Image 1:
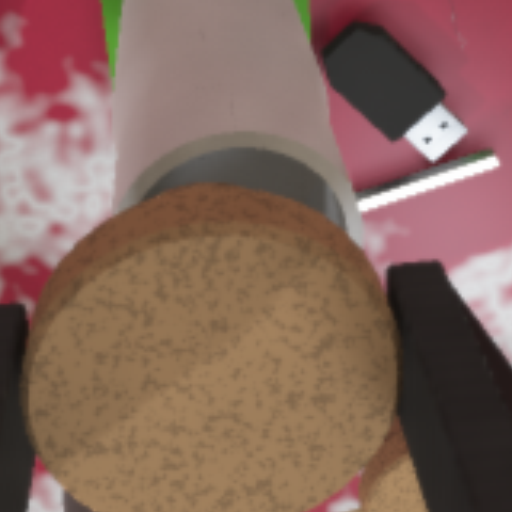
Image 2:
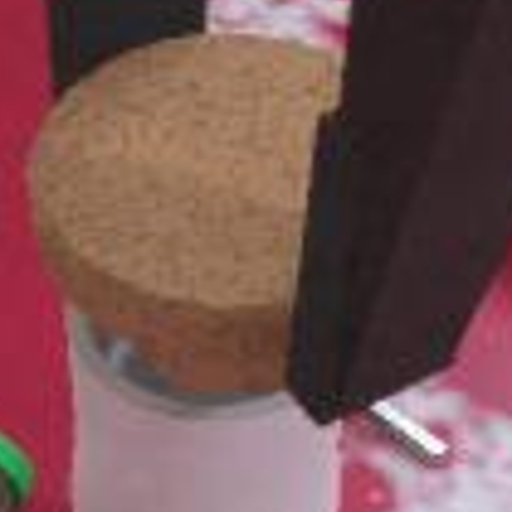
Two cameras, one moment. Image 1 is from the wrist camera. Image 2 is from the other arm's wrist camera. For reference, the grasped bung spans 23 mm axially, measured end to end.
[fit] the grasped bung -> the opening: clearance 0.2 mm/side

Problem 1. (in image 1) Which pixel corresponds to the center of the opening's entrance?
[238, 245]
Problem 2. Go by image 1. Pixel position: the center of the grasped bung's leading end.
[206, 266]
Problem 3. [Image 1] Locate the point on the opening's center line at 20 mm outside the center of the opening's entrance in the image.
[251, 348]
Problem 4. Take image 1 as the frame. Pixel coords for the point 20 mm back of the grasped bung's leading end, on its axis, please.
[214, 374]
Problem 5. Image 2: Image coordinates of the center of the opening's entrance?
[211, 306]
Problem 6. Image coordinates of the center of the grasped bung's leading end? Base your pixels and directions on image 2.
[230, 307]
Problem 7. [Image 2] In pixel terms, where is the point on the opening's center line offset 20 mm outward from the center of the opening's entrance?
[215, 184]
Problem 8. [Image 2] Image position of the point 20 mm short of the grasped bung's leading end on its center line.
[232, 182]
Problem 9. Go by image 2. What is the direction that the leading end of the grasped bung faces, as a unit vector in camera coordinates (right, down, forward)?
[-0.04, 0.56, 0.83]
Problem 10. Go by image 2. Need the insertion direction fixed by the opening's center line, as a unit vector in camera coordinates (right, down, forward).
[-0.06, 0.57, 0.82]
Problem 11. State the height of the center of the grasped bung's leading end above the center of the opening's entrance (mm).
4.4 mm
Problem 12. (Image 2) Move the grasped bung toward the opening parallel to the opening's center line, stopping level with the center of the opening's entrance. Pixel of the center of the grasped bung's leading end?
[229, 332]
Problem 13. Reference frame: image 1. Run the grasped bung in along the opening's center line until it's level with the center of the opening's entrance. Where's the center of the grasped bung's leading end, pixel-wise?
[205, 246]
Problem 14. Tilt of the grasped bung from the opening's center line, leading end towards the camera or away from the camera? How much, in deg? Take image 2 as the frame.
Away, 1°
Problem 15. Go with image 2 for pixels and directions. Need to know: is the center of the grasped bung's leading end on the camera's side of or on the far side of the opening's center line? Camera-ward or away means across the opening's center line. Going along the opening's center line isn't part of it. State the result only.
Camera's side
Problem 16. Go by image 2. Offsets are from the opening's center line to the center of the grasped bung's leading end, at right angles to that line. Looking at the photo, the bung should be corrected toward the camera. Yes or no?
No
